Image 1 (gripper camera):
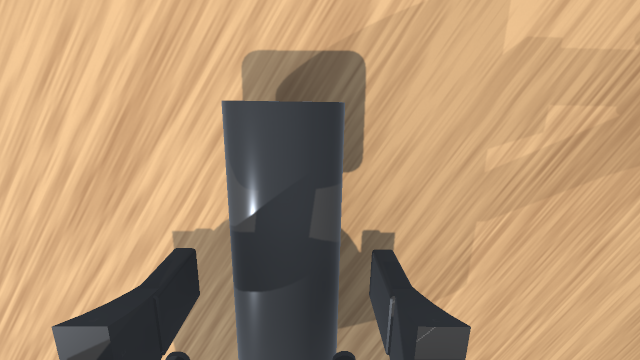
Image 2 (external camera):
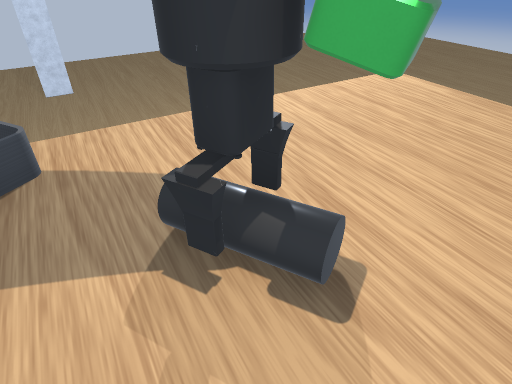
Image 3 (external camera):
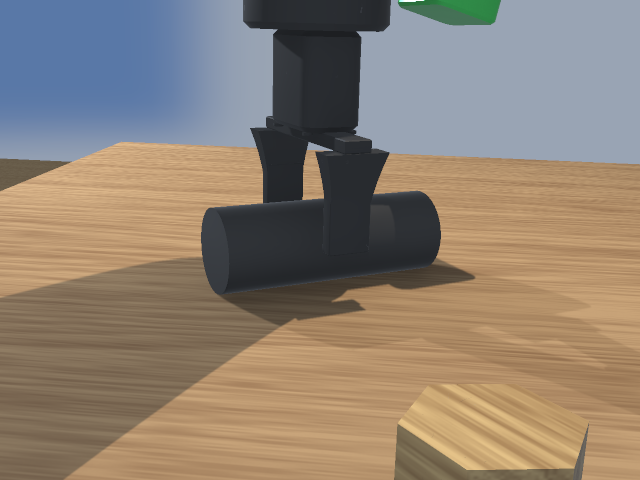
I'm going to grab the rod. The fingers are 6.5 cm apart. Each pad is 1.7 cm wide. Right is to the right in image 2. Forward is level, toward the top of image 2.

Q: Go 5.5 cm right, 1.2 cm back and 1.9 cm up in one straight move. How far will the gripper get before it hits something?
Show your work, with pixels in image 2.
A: Path of the gripper's tip: (239, 212) to (332, 197)
Height above the table: 2.5 cm to 4.4 cm
Nothing is in the way.
Answer: All the way
